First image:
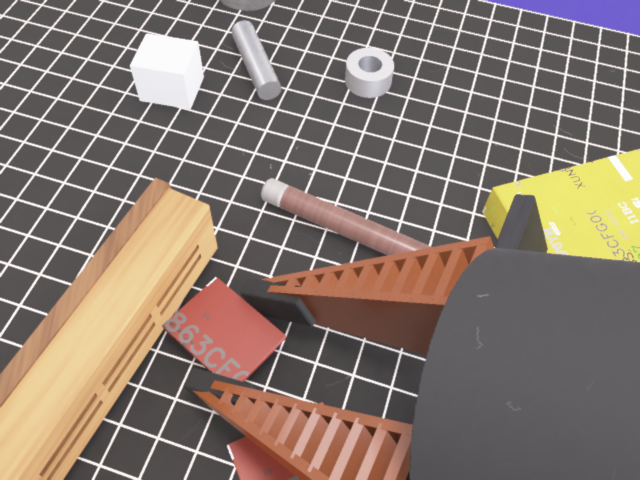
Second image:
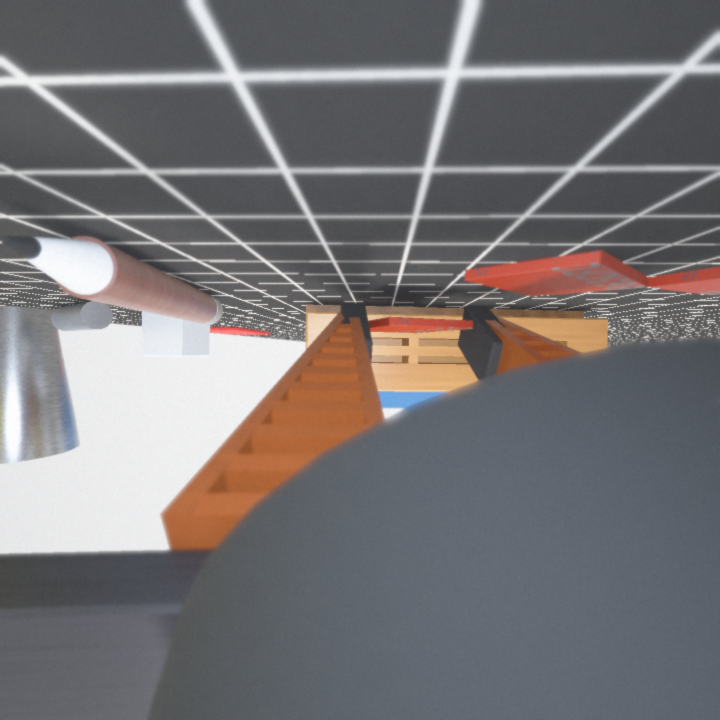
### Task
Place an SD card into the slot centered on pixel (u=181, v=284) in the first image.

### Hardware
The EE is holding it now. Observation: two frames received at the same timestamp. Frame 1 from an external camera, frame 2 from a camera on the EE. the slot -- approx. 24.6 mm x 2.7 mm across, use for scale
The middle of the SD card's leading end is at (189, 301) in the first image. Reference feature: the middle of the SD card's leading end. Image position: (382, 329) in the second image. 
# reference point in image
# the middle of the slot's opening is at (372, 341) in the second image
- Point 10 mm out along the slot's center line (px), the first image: (207, 296)
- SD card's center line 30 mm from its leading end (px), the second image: (429, 323)
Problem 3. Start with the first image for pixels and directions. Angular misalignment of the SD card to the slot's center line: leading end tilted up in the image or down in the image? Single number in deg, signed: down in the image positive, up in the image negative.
-15
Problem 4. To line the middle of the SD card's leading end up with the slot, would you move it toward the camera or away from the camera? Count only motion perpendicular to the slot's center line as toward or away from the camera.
Toward
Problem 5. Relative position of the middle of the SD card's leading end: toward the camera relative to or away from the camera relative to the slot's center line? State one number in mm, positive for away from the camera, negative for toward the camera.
2.8
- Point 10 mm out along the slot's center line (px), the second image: (376, 340)
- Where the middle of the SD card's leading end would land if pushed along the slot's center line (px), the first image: (178, 296)
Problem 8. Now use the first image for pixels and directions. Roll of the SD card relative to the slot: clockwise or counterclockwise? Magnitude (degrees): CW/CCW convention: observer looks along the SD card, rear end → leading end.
0 deg
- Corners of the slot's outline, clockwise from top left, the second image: (335, 336), (409, 338), (408, 346), (335, 344)
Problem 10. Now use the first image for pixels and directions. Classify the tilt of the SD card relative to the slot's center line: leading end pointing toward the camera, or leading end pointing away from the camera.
Away
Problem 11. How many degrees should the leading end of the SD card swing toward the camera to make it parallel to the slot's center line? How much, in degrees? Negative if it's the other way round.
5
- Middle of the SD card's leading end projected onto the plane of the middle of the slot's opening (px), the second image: (381, 329)
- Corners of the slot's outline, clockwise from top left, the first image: (200, 253), (201, 257), (161, 316), (159, 312)
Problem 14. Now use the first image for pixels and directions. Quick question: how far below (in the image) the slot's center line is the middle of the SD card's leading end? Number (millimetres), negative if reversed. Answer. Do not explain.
4.0
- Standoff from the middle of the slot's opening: 4.4 mm
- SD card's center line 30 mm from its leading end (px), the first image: (255, 359)
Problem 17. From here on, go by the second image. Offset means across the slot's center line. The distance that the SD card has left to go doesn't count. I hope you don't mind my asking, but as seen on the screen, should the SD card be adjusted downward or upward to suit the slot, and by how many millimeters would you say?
Downward, 4.0 mm
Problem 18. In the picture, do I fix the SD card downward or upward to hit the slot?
Fix it downward in the picture.
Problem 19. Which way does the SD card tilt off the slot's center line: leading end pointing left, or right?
Left
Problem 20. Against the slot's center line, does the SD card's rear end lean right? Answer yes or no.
Yes
